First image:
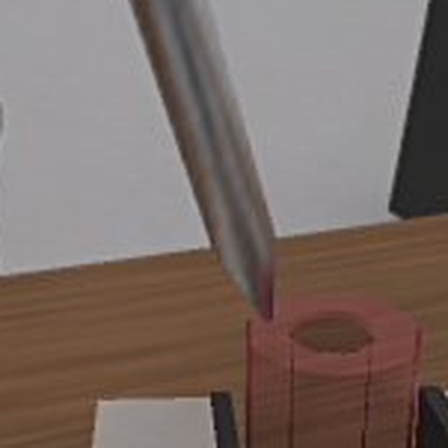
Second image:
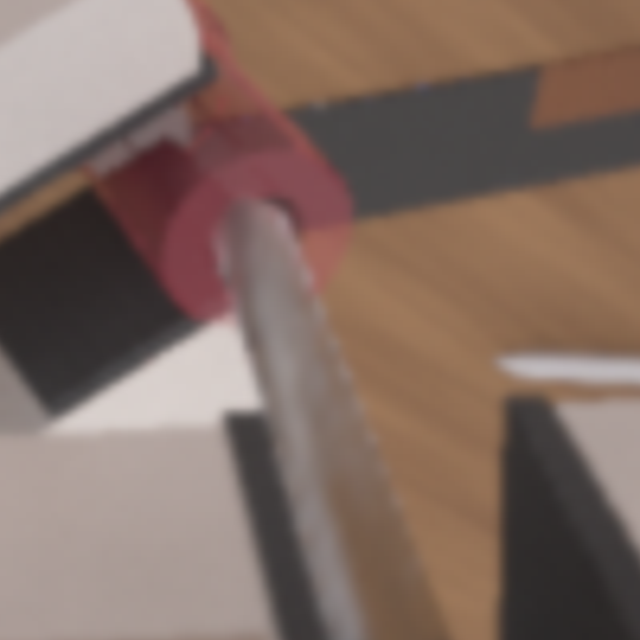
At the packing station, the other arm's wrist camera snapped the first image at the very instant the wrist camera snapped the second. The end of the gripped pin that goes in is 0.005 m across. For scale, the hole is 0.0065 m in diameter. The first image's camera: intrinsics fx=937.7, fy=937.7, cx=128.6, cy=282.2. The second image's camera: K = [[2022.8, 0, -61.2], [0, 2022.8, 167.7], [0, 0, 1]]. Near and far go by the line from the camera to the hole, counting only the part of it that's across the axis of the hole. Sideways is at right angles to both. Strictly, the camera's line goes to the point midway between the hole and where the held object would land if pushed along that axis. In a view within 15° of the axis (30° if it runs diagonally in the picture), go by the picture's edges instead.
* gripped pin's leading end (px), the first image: (268, 319)
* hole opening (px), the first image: (331, 330)
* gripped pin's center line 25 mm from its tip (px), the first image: (182, 45)
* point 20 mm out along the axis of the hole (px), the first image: (342, 93)
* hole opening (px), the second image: (258, 241)
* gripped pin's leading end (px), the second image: (238, 196)
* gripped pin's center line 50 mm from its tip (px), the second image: (372, 589)
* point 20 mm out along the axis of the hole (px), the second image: (389, 402)
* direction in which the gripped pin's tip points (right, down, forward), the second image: [0.02, -0.34, 0.94]
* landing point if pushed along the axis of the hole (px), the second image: (230, 186)
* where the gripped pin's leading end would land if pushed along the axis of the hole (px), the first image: (267, 334)
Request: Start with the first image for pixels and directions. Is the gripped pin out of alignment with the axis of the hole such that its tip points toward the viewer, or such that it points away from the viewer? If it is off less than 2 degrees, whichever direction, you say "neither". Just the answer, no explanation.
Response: away
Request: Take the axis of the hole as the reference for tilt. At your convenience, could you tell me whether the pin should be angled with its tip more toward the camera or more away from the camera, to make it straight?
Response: Toward
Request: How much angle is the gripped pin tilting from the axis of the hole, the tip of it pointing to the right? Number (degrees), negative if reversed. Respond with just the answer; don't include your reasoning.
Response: 13
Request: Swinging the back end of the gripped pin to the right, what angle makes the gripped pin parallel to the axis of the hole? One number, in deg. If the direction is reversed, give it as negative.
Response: 13
